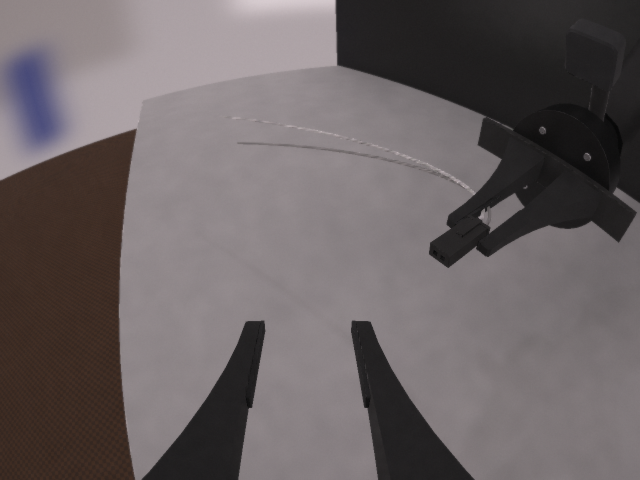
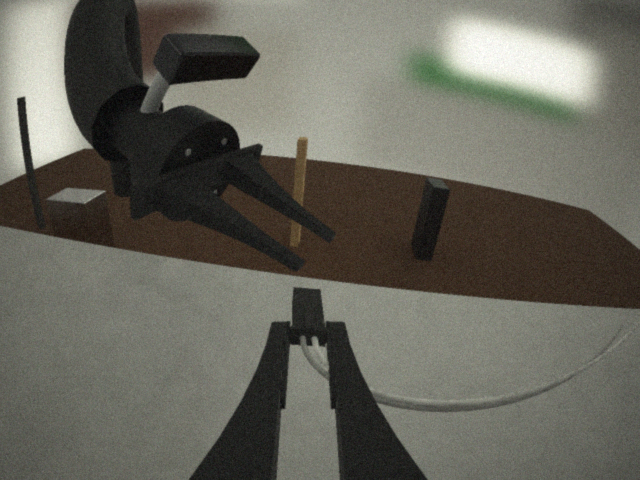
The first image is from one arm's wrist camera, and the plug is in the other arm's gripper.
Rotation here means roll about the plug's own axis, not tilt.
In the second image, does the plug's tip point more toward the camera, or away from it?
Away
